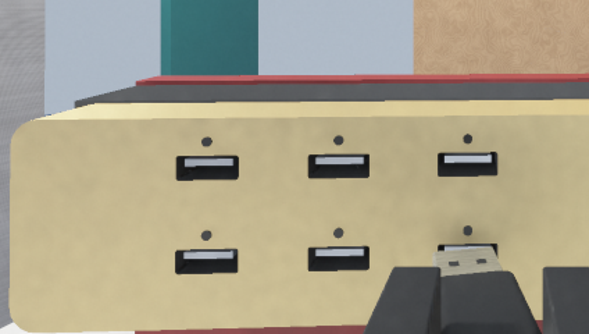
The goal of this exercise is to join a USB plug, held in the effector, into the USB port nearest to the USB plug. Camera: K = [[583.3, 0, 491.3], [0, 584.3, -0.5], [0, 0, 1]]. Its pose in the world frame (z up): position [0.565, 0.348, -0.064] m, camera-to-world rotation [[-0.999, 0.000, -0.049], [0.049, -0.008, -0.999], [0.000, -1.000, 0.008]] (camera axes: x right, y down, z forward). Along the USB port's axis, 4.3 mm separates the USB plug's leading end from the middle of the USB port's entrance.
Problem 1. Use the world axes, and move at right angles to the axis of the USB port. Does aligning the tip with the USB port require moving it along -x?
Yes
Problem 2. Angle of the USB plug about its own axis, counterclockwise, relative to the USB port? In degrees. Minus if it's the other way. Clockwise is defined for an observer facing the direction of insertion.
0.0
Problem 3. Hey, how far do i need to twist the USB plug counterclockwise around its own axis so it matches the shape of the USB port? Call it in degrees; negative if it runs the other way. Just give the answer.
0.0
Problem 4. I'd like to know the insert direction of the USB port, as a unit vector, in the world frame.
[0.00, -1.00, 0.00]
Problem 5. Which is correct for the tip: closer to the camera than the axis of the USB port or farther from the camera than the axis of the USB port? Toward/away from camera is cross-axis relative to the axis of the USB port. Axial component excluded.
Closer
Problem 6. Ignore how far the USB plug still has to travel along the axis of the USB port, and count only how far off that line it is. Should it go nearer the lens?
No
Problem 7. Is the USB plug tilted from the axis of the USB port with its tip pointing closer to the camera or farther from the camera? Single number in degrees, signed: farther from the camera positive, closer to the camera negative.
-3.2
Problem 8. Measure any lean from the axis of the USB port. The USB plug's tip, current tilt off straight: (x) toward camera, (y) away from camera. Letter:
x
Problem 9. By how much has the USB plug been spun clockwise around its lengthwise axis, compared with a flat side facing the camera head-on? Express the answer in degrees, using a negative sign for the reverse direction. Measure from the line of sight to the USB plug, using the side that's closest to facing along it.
17.4
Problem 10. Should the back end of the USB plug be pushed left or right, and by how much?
Left, 8.9°
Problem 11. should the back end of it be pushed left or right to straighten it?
left
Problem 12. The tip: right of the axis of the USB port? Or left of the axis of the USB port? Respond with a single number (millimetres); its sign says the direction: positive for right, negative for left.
-1.0
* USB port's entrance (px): (467, 255)
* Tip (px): (463, 259)
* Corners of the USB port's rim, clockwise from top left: (437, 244), (497, 243), (497, 267), (437, 268)
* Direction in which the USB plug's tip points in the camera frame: [-0.20, -0.05, 0.98]
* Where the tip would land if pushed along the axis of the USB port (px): (463, 250)
